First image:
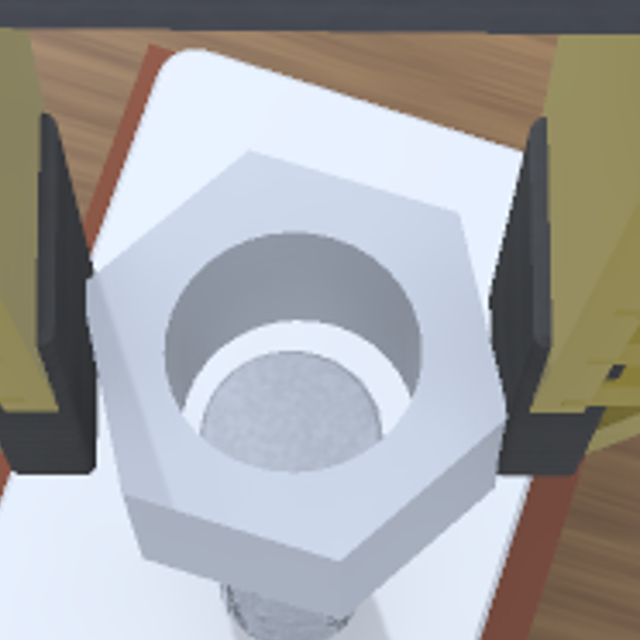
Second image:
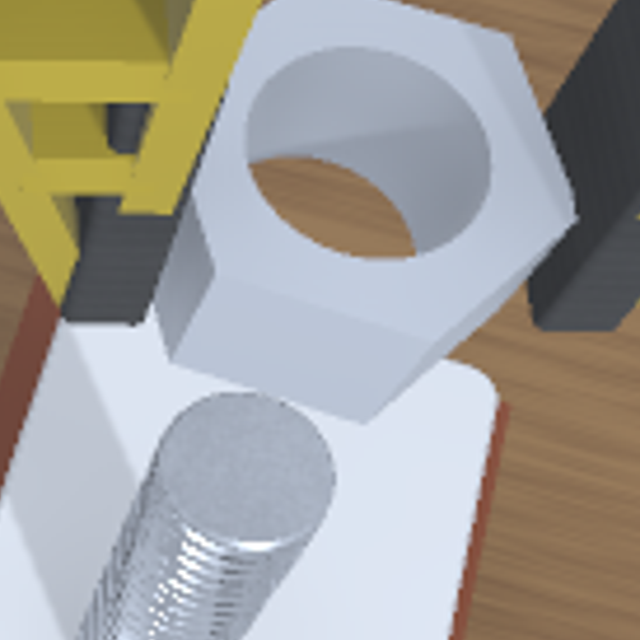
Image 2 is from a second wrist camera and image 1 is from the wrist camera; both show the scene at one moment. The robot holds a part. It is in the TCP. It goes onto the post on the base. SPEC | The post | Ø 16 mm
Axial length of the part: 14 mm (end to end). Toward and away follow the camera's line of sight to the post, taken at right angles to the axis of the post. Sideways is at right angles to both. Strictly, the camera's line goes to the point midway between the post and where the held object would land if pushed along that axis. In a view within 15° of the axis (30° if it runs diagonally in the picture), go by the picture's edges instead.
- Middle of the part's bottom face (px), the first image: [298, 429]
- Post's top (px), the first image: [291, 436]
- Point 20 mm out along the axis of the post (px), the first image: [290, 351]
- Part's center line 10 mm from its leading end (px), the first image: [294, 373]
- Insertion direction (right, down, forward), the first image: [-0.03, 0.16, 0.99]
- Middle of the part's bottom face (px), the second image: [305, 251]
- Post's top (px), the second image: [248, 466]
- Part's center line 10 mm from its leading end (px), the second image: [350, 179]
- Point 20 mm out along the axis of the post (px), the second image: [313, 349]
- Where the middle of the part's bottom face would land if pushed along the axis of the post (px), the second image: [234, 396]
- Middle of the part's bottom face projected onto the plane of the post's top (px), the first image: [298, 516]

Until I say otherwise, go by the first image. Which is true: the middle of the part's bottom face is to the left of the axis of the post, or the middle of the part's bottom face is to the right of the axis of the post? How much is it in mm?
0.6 mm right

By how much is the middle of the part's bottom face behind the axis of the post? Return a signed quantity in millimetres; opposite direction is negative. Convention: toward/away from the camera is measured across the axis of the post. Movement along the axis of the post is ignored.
-6.9

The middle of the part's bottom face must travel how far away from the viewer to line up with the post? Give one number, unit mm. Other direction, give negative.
6.9

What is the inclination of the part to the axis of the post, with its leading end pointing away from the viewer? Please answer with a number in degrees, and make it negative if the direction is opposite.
-4

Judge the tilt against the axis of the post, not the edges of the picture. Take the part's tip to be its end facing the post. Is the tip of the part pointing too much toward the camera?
Yes
